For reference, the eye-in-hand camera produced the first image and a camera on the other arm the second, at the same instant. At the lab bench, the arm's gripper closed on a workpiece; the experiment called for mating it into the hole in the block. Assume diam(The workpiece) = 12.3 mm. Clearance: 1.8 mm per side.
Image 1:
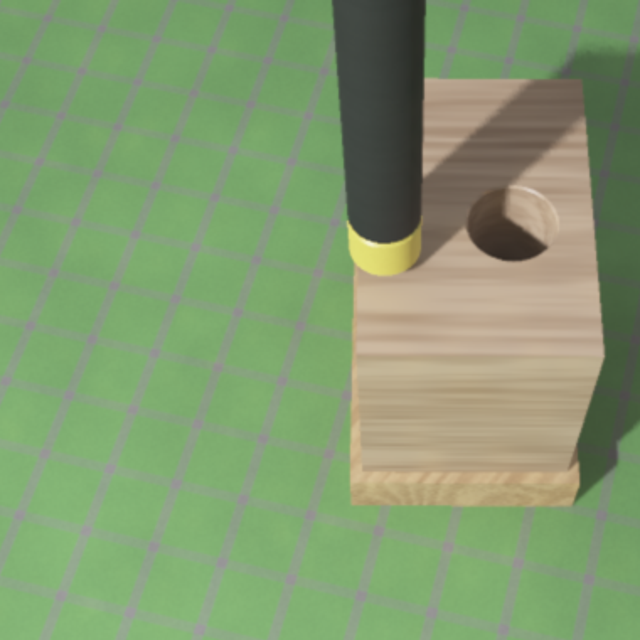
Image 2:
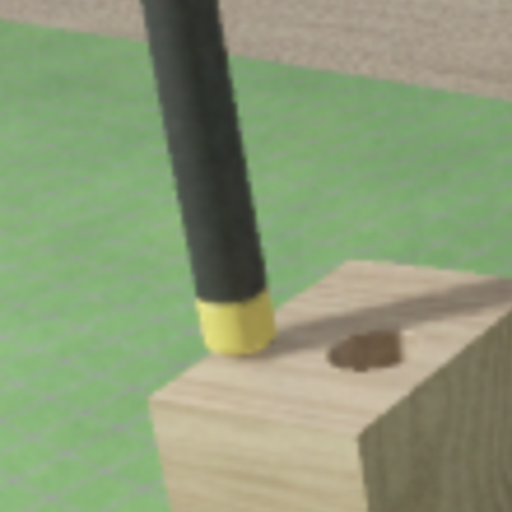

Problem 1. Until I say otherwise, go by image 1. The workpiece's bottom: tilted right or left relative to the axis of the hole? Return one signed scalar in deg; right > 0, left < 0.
1
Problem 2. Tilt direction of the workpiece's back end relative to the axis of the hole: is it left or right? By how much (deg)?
left, 1 deg
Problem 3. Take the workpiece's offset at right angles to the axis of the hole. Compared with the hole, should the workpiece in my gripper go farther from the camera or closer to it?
It should go farther from the camera.
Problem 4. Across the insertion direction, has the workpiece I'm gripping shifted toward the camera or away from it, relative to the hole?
It has shifted toward the camera.
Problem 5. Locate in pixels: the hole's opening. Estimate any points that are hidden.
(512, 223)
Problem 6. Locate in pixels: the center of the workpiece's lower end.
(385, 249)
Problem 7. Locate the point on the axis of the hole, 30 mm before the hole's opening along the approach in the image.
(531, 97)
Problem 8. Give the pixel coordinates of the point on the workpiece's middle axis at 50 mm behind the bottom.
(379, 18)
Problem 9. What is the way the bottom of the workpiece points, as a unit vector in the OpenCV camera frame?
[0.01, 0.40, 0.92]
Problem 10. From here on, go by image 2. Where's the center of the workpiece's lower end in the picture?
(242, 342)
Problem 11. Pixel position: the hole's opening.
(374, 349)
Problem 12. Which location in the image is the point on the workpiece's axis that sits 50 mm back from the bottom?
(189, 58)
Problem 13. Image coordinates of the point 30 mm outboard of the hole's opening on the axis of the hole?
(349, 179)
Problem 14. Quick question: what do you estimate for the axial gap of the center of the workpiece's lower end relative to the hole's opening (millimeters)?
2 mm
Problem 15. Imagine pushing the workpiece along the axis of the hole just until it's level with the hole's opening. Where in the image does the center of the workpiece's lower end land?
(244, 350)
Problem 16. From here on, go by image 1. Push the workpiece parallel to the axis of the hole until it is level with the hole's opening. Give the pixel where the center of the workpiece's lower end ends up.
(385, 254)
